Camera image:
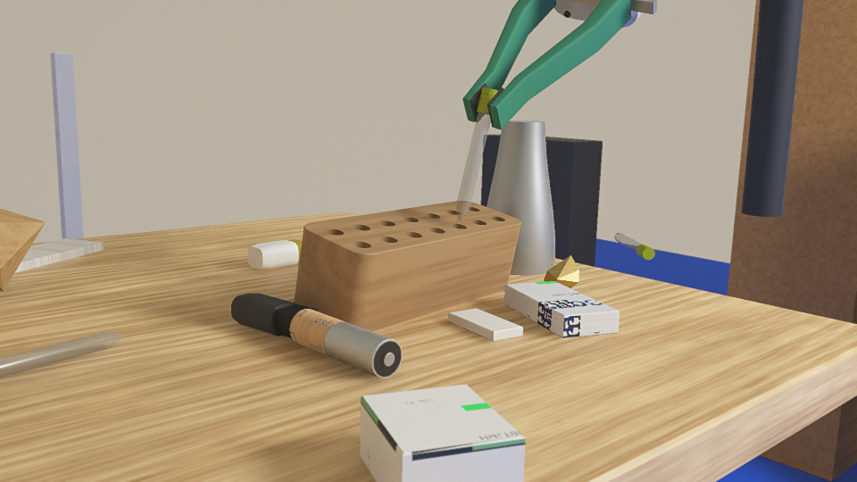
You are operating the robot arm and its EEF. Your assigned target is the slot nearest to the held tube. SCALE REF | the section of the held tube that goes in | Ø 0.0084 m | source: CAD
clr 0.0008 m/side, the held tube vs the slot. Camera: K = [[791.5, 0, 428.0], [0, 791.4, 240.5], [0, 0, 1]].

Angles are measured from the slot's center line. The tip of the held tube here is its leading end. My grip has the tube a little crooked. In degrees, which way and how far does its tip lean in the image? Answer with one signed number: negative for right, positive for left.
2°
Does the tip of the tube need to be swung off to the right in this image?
Yes.
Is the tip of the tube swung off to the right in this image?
No.
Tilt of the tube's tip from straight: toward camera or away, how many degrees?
Toward, 12°
